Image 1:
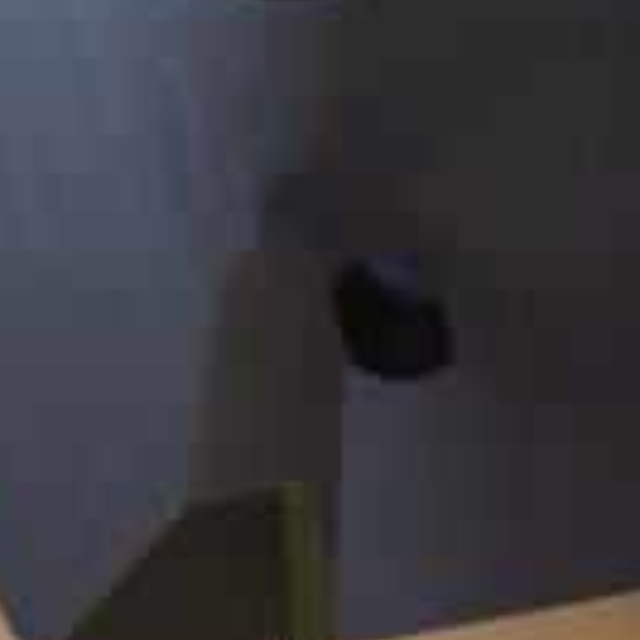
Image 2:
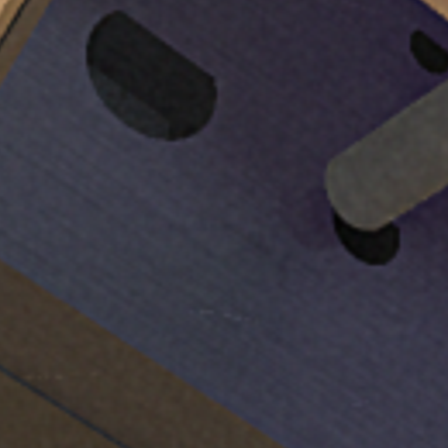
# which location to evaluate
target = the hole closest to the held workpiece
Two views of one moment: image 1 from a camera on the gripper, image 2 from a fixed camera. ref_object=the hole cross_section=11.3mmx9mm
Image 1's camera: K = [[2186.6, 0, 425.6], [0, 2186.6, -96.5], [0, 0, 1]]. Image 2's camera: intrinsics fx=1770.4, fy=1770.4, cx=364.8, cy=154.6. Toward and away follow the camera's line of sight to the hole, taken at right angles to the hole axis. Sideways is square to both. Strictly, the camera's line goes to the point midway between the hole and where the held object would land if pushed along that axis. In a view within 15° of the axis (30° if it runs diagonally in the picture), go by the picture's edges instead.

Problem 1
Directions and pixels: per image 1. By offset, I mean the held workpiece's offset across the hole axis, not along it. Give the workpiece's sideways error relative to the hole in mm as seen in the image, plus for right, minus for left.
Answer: -8.0 mm
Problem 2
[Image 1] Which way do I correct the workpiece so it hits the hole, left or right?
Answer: right
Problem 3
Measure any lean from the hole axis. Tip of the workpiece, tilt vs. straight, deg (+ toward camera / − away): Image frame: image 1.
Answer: 2°
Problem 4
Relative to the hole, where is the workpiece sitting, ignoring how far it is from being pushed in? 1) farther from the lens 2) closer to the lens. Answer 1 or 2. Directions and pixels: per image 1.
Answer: 2
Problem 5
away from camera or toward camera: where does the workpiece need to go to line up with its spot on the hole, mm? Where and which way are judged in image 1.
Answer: away from camera, 5.7 mm
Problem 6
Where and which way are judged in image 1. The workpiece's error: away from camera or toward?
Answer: Toward the camera.
